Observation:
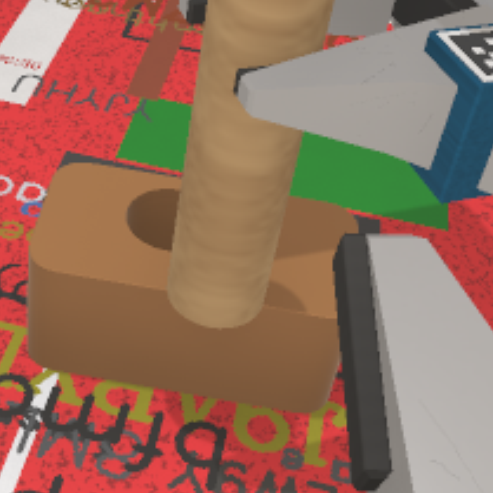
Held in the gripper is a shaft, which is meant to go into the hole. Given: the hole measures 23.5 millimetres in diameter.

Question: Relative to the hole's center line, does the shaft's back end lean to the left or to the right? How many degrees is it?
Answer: 0.0 degrees
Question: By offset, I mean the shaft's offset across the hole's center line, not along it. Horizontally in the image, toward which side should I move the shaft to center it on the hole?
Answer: The left.
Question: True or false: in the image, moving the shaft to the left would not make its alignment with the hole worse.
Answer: True
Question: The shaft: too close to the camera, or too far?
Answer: Too close
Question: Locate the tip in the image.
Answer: [215, 291]
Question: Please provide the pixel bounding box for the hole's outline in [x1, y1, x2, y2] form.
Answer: [126, 189, 217, 251]
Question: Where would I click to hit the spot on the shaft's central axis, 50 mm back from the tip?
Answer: [247, 119]
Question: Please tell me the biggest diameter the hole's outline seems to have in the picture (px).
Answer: 92 px
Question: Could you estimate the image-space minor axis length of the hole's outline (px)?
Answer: 61 px
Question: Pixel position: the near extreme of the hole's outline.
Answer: [165, 250]
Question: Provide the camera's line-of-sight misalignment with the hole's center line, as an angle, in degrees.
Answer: 48.1 degrees
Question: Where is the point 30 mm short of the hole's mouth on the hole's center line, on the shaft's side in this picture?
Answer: [185, 125]
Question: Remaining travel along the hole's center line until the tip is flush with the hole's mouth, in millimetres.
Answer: 3 mm
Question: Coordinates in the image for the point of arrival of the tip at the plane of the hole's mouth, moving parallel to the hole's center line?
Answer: [213, 299]
